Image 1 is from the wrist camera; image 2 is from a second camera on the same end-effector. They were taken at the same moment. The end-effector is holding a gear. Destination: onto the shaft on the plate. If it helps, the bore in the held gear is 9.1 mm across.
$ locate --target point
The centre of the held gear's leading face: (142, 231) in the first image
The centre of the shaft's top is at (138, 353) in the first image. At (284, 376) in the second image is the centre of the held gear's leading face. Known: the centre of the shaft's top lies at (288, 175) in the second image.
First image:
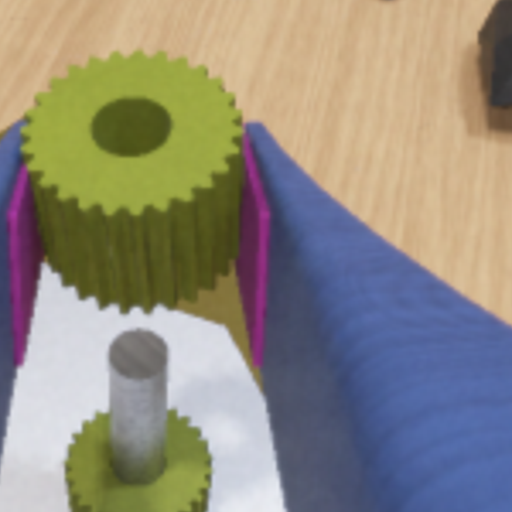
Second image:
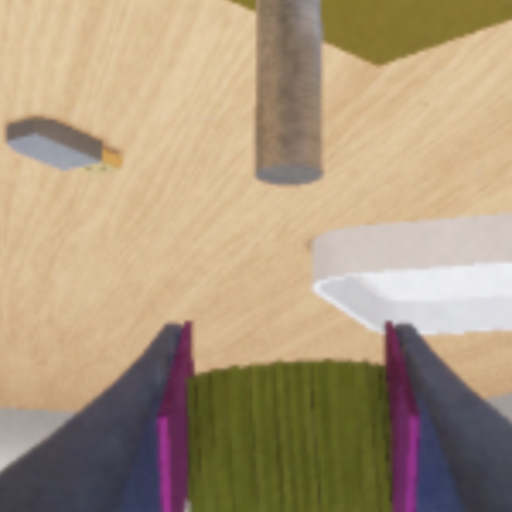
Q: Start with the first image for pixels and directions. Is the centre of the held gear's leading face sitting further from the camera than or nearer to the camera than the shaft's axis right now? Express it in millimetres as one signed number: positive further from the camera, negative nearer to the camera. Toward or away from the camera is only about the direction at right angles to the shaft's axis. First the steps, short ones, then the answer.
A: The first image: leading end at (142, 231), shaft at (138, 353)
The second image: leading end at (284, 376), shaft at (288, 175)
Let g be the gap along the axis, d the offset away from the first image's camera, and s the offset to the right in the first image
s ≈ 0.5 mm
In the first image it looks 15.1 mm out along the axis: 0.52 g + 0.85 d = 15.1
In the second image it looks 24.3 mm out along the axis: 0.95 g + 0.3 d = 24.3
Solving: g = 24.8 mm, d = 2.6 mm
Answer: 2.6

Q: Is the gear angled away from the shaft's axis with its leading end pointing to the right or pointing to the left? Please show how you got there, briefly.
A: Leading end at (142, 231)
10 mm back along its center line: (137, 180)
If it were straight, that would be at (143, 179)
The difference has a component of 5.9 px to the left
At about 8.59 px/mm, that's 5.9 / 8.59 = 0.7 mm
Its tail end leans asin(0.7 / 10) = 4° that way, so its leading end points to the right
Answer: right

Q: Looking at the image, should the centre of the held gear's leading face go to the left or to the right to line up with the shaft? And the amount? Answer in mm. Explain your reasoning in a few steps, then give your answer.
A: Leading end at (142, 231), shaft at (138, 353)
Gap along the axis ≈ 24.6 mm
Pushed straight on, it lands at (142, 337)
Its miss has a component of 3.9 px to the right
Scale that way ≈ 7.16 px/mm
Offset = 3.9 / 7.16 = 0.5 mm
Answer: left, 0.5 mm
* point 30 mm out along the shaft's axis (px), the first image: (138, 222)
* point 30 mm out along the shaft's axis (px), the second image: (288, 418)
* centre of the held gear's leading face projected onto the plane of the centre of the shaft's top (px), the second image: (284, 182)

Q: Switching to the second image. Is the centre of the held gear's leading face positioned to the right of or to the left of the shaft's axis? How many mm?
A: left, 0.5 mm
